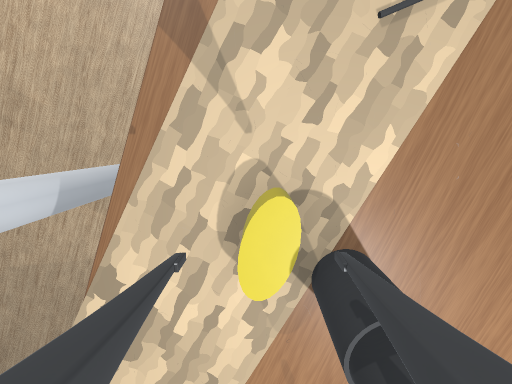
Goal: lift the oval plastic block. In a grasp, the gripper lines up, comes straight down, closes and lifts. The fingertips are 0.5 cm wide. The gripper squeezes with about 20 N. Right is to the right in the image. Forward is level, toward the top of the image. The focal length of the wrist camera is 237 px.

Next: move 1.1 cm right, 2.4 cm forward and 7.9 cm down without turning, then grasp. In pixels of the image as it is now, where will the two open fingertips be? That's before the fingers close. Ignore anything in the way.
(223, 192) and (321, 191)

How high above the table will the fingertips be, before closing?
2.8 cm

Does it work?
No.

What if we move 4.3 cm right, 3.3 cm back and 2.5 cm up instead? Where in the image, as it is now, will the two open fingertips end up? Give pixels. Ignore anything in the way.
(256, 337) and (428, 337)

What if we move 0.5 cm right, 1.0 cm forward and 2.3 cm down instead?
(202, 227) and (332, 226)
